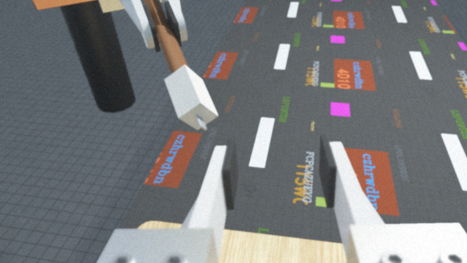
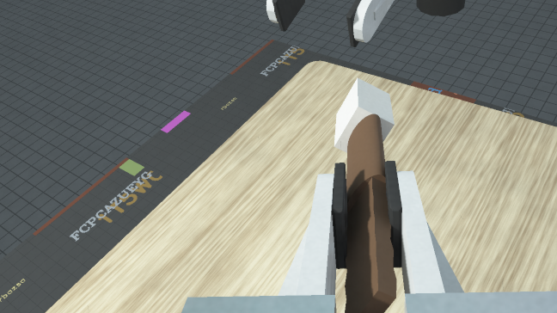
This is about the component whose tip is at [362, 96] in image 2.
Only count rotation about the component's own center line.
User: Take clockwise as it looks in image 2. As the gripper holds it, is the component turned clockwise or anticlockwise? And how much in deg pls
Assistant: 31° clockwise
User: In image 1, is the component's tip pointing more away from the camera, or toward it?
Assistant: Toward
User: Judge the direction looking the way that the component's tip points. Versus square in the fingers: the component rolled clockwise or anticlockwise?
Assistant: Clockwise
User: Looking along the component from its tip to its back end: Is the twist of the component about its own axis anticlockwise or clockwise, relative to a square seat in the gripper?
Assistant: Anticlockwise
